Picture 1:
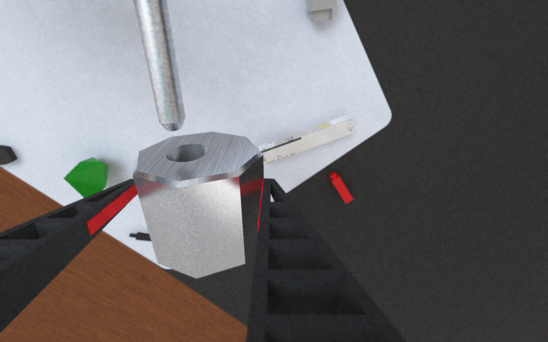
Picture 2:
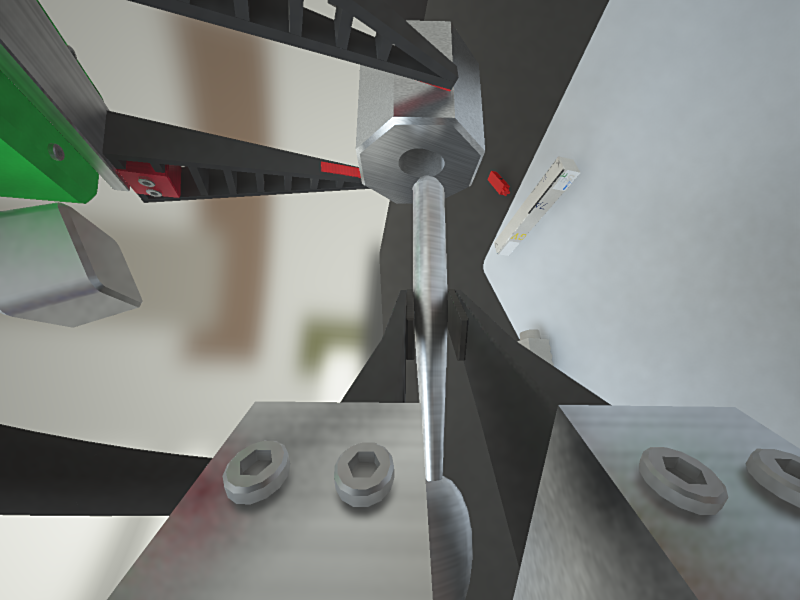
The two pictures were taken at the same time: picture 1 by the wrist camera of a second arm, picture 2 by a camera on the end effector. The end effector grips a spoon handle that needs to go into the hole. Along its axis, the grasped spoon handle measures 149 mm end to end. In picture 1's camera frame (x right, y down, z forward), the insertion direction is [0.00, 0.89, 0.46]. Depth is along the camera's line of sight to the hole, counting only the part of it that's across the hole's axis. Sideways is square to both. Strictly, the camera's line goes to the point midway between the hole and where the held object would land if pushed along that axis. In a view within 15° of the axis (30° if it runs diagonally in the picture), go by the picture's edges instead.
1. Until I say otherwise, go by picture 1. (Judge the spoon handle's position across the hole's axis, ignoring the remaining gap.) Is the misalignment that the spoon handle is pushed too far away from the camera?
Yes

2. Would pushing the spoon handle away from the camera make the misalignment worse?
Yes

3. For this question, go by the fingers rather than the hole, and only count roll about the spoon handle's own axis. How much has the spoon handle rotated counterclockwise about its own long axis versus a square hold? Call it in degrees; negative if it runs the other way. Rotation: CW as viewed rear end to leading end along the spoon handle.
-25

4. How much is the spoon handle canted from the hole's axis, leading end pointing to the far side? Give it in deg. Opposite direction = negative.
0

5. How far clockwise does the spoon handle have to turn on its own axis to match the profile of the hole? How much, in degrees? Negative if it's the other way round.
0

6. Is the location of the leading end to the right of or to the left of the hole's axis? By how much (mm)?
Left, 3.7 mm
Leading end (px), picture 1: [174, 128]
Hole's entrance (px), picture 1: [187, 152]
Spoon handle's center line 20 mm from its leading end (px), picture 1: [165, 79]
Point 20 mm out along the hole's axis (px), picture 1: [180, 107]
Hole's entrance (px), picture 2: [421, 164]
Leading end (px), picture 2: [428, 180]
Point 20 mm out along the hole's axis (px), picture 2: [421, 205]
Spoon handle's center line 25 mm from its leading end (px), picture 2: [429, 237]
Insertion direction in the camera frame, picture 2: [0.01, -0.97, 0.23]
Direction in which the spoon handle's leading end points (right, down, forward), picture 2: [0.01, -0.97, 0.23]
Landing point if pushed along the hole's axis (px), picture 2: [427, 158]
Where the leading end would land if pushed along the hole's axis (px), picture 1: [178, 151]

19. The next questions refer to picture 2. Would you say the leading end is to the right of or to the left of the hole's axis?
Right

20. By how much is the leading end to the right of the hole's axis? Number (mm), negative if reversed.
+2.7

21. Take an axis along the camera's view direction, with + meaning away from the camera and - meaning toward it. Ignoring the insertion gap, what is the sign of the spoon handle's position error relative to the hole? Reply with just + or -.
-

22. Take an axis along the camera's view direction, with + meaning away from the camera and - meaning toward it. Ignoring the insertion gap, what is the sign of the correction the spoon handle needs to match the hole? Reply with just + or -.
+
